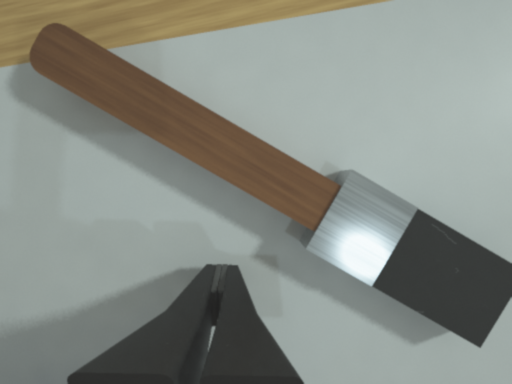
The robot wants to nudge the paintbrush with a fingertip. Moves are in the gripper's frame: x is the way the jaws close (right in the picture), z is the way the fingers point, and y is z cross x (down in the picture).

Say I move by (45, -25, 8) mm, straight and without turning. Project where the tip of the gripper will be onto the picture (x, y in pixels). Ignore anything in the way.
(346, 212)

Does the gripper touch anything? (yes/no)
yes
